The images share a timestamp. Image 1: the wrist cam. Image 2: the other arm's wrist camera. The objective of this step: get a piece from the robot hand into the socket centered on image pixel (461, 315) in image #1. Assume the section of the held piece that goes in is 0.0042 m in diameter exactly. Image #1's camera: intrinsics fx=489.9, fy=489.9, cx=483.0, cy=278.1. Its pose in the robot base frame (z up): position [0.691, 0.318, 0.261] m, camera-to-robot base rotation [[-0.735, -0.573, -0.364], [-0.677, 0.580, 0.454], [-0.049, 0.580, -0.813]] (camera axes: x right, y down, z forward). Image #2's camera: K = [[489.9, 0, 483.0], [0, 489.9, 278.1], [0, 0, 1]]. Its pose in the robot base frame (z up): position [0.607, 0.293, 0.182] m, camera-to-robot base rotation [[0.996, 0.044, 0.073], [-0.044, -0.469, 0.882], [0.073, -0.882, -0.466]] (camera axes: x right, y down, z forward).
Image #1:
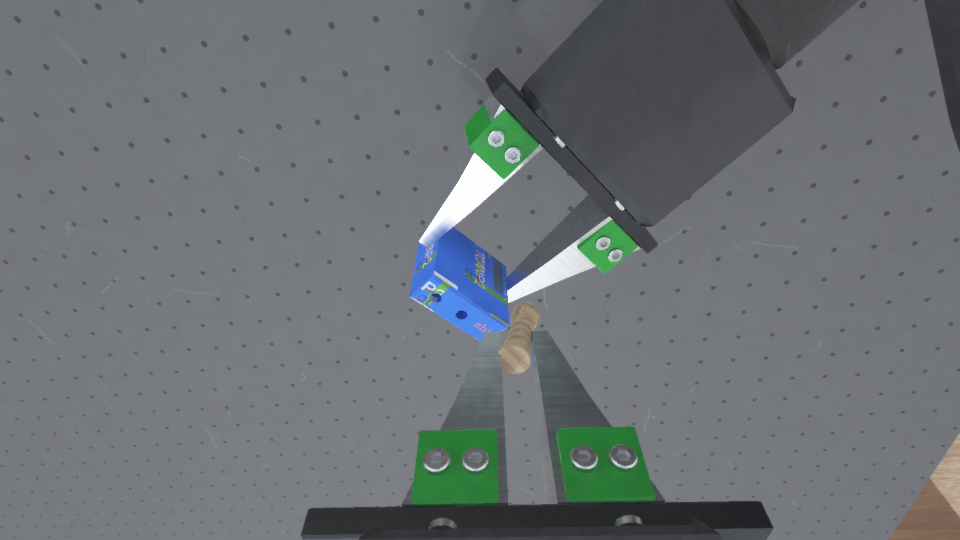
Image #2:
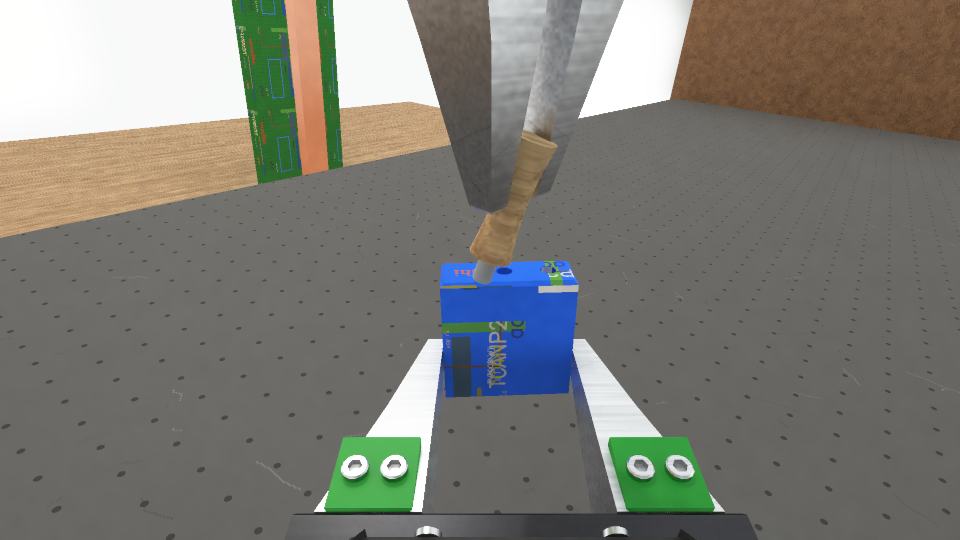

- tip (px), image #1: [528, 306]

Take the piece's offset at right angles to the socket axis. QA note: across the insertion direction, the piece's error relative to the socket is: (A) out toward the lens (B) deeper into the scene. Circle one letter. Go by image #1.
A

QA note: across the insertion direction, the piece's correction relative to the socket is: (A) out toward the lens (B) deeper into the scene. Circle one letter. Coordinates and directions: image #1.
B

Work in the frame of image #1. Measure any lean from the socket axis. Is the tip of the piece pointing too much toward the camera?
No

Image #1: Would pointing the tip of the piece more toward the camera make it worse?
No
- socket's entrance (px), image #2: [504, 270]
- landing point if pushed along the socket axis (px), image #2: [481, 322]
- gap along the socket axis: 11.2 mm
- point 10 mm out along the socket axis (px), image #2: [504, 237]
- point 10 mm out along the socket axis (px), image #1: [460, 334]
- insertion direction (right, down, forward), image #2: [0.01, 0.89, 0.46]
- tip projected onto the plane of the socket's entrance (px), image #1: [525, 285]
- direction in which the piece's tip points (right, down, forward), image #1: [0.21, -0.41, 0.89]
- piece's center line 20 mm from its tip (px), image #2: [512, 197]
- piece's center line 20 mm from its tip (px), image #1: [519, 337]
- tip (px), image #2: [481, 279]

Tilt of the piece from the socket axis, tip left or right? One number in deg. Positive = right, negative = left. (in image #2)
-19

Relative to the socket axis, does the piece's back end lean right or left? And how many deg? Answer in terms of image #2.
19° right
